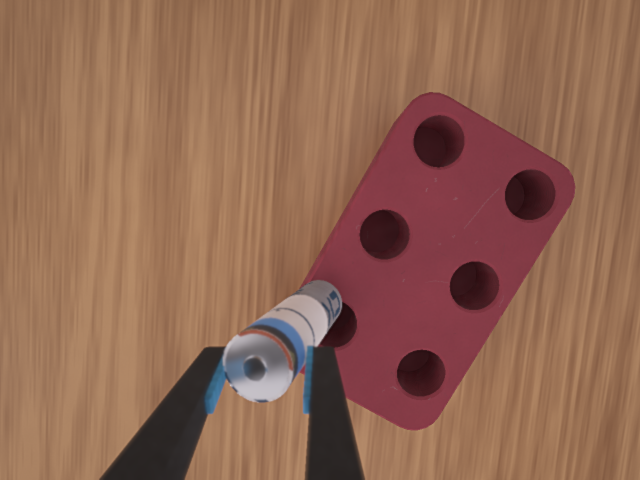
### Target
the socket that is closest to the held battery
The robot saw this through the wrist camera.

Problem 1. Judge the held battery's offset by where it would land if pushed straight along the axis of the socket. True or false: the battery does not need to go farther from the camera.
False
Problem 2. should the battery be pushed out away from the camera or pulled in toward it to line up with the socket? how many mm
pushed out away from the camera, 10.1 mm
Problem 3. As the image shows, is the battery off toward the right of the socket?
No
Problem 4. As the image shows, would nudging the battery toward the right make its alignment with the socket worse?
No
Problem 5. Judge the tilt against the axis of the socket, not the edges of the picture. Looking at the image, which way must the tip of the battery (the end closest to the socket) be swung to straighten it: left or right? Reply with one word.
left
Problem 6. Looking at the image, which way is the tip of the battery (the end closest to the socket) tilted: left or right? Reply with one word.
right
